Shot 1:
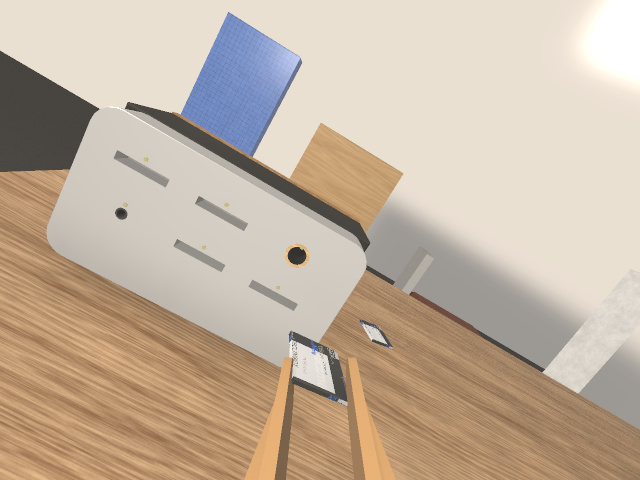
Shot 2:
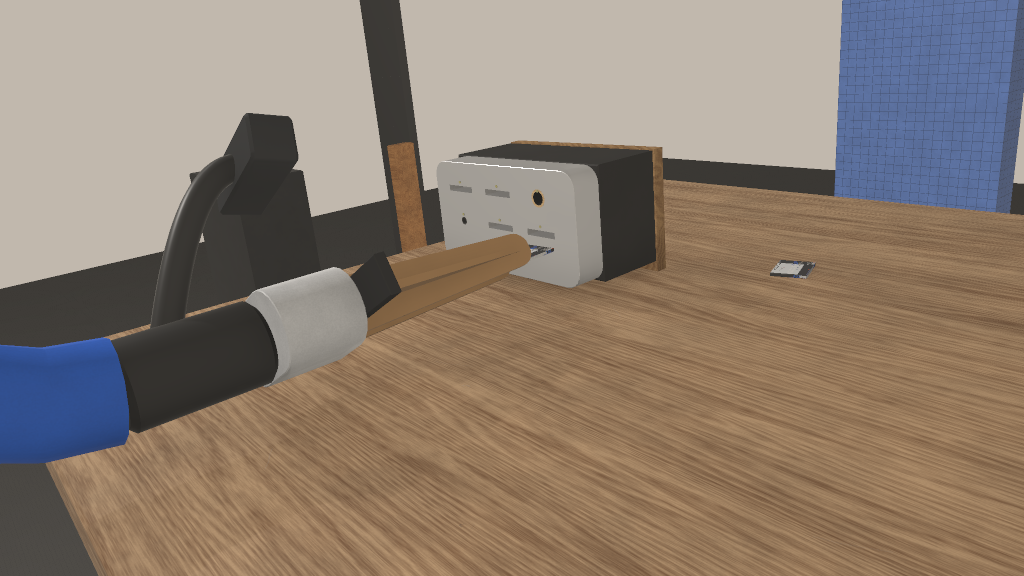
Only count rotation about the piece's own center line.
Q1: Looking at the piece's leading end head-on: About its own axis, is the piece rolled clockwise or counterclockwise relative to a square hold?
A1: Counterclockwise
